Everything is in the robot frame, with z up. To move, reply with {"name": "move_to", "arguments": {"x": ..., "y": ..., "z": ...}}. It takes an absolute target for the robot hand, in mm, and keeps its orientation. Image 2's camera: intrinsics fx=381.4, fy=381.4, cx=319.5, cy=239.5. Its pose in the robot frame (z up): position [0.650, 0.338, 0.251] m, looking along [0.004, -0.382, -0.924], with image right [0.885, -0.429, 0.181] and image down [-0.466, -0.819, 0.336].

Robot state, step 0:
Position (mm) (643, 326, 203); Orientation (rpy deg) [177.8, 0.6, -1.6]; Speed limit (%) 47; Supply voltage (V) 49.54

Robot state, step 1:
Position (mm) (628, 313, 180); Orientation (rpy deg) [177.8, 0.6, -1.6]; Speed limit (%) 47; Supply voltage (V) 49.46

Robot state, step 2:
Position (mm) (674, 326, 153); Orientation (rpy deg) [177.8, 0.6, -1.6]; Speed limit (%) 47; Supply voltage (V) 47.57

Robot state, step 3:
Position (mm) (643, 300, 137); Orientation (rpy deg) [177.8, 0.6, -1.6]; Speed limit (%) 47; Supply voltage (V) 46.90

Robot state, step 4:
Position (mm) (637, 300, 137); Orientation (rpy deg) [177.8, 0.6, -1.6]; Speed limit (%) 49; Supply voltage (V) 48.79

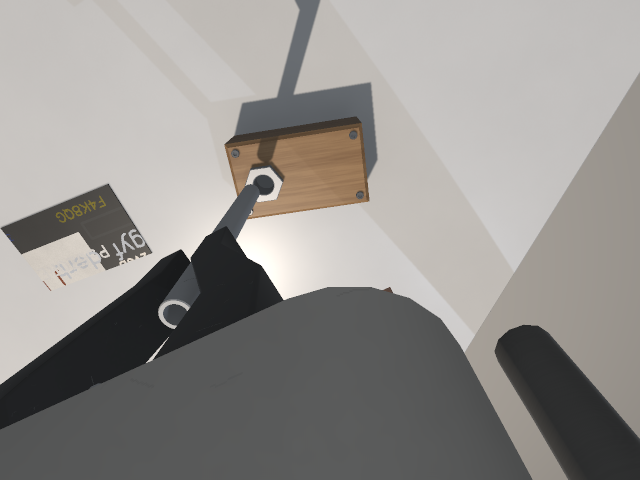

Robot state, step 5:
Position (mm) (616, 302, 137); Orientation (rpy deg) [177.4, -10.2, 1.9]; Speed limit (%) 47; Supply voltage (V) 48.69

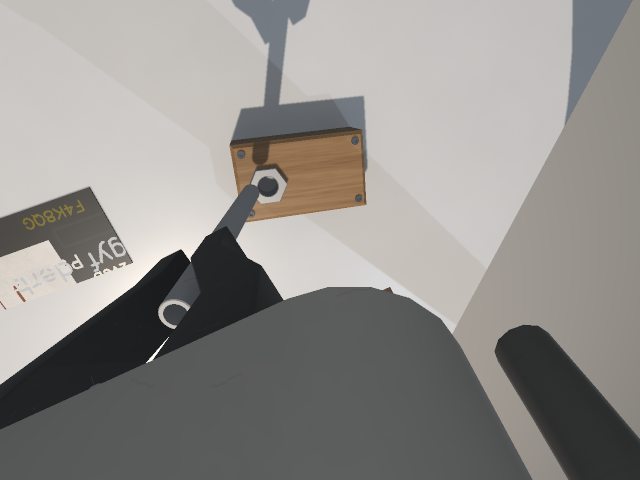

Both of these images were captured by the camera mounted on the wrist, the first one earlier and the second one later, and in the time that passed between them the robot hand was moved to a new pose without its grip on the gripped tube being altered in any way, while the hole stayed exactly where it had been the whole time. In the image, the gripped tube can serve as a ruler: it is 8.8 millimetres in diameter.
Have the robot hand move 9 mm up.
{"name": "move_to", "arguments": {"x": 616, "y": 302, "z": 146}}
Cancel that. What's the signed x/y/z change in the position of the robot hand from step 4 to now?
(-21, 2, 0)
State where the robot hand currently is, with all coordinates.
(616, 302, 137)
